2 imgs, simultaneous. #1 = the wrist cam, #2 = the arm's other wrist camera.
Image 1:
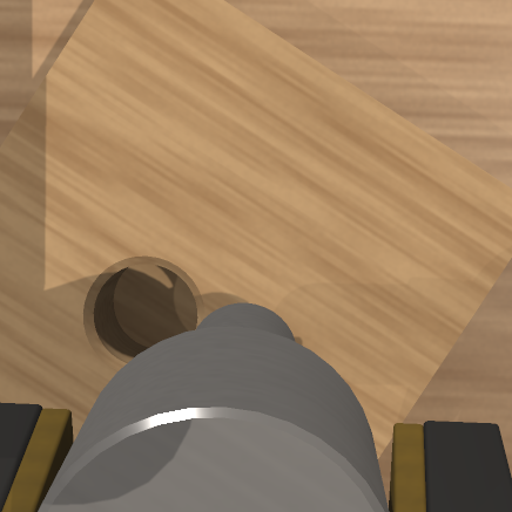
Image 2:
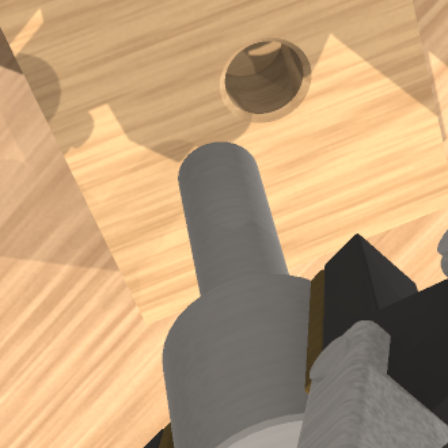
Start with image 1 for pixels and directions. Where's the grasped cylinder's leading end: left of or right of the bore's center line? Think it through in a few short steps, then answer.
Leading end at [243, 356], bore at [144, 316]
Gap along the axis ≈ 11.5 mm
Pushed straight in, it lands at [252, 338]
Its miss has a component of 108.0 px right
Scale that way ≈ 8.87 px/mm
Offset = 108.0 / 8.87 = 12.2 mm
=> right
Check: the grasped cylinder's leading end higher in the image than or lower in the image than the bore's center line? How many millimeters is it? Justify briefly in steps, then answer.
Leading end at [243, 356], bore at [144, 316]
Gap along the axis ≈ 11.5 mm
Pushed straight in, it lands at [252, 338]
Its miss has a component of 22.0 px down in the image
Scale that way ≈ 8.79 px/mm
Offset = 22.0 / 8.79 = 2.5 mm
=> lower, 2.5 mm
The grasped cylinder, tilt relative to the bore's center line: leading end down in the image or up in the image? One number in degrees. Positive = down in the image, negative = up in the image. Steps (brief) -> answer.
Leading end at [243, 356]
30 mm back along its center line: [231, 443]
If it were straight, that would be at [209, 418]
The difference has a component of 24.5 px down in the image
At about 12.04 px/mm, that's 24.5 / 12.04 = 2.0 mm
Its tail end leans asin(2.0 / 30) = 4° that way, so its leading end points up in the image
=> -4
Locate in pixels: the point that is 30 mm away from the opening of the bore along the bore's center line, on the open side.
[89, 364]
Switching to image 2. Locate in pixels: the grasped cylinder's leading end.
[218, 176]
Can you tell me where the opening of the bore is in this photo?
[266, 81]
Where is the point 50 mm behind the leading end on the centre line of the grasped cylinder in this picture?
[279, 427]
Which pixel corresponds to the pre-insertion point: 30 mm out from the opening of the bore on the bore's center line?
[325, 194]
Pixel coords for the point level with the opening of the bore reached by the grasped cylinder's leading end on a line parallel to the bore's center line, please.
[201, 135]
